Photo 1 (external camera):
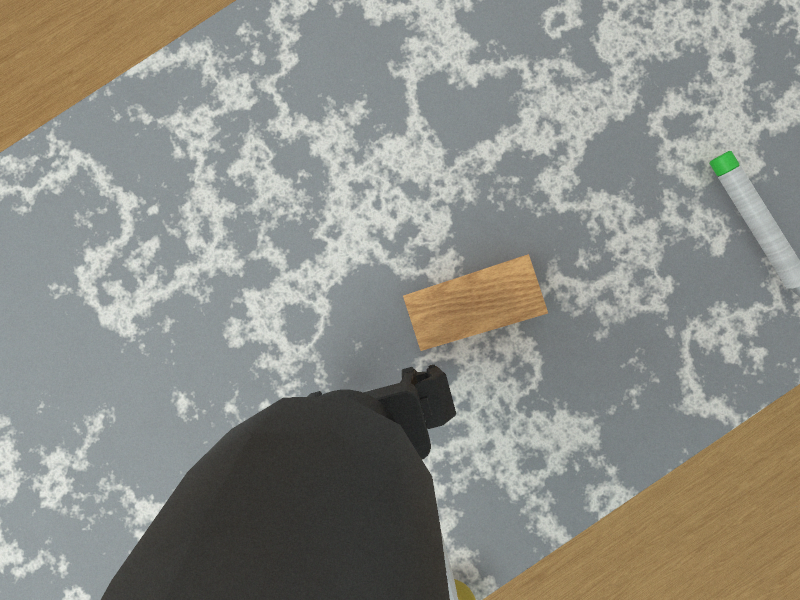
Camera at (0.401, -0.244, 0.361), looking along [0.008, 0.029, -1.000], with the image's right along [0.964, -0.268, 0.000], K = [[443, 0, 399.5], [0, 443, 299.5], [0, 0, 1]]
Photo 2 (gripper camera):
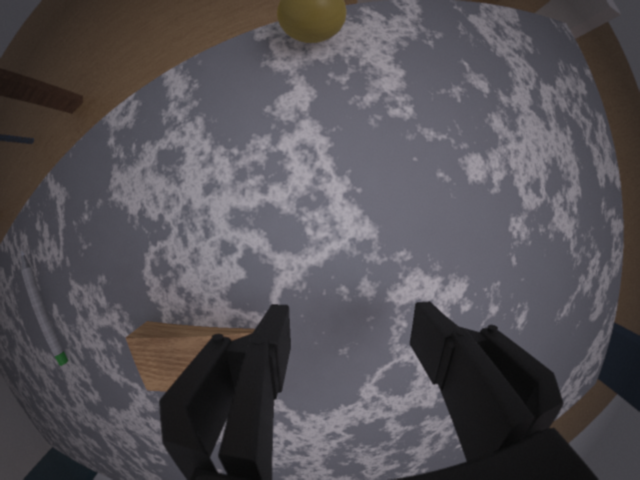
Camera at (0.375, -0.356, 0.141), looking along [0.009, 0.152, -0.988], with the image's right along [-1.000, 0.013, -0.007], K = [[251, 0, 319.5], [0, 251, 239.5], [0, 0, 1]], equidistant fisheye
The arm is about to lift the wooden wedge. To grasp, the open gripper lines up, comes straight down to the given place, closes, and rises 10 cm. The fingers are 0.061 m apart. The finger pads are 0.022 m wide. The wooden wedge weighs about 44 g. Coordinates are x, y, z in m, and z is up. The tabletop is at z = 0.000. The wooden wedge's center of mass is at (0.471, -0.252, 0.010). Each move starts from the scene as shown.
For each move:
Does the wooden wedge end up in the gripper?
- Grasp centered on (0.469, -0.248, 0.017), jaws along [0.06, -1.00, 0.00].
Yes
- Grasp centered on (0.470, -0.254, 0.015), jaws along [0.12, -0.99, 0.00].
Yes
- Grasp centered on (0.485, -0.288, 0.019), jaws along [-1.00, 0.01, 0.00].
No
